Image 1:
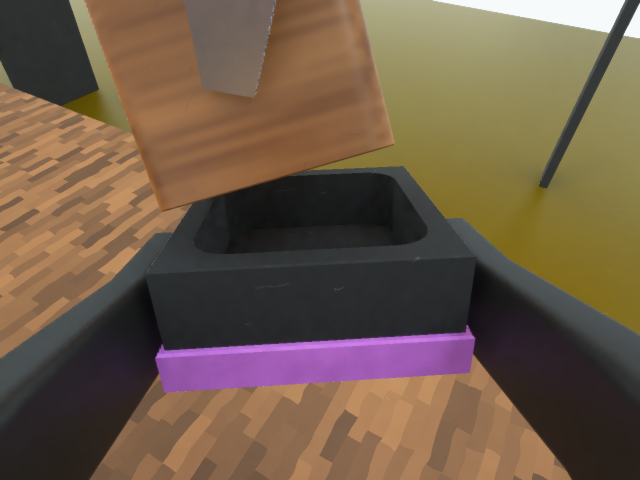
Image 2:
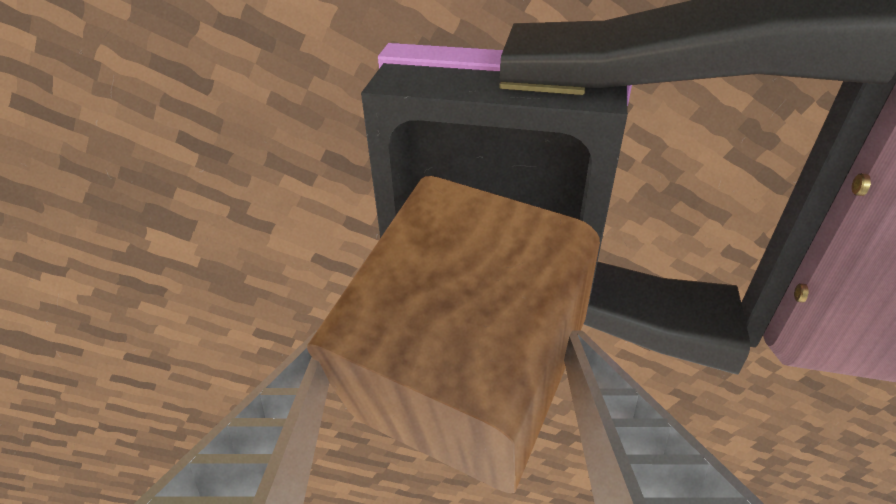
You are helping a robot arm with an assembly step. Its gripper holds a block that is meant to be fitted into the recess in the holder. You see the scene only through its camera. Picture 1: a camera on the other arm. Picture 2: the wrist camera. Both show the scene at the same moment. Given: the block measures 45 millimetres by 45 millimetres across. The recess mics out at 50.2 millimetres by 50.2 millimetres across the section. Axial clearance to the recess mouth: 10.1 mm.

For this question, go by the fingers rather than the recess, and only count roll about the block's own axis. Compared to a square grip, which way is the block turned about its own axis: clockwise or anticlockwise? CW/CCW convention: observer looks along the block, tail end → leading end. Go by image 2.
Anticlockwise
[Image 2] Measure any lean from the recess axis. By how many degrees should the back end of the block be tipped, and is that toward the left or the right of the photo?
12°, toward the right.
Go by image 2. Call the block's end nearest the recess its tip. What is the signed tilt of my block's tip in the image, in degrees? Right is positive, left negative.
12°
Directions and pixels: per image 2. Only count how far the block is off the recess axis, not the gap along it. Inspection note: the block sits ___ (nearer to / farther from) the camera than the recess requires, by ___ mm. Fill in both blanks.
Farther from, 4 mm
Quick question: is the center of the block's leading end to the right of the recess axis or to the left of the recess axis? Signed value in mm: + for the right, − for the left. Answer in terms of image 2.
8
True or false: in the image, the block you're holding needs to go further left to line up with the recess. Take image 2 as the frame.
True
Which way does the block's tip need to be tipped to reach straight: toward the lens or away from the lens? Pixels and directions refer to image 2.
Away from the lens, by 16°.
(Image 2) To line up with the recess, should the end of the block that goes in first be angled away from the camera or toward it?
away
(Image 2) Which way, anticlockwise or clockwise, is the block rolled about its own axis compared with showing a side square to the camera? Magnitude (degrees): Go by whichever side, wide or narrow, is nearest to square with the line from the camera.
17° anticlockwise
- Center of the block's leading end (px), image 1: [285, 174]
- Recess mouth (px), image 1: [310, 204]
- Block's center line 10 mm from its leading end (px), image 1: [272, 130]
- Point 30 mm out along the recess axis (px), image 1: [303, 76]
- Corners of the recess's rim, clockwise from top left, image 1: [225, 178], [390, 171], [438, 243], [183, 256]
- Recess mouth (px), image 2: [485, 211]
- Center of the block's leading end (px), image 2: [505, 255]
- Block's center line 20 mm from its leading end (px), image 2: [472, 318]
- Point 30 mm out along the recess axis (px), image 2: [462, 291]
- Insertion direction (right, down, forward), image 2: [0.22, -0.65, 0.73]
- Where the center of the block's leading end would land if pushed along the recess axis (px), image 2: [511, 230]
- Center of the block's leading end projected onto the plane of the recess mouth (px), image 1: [288, 216]
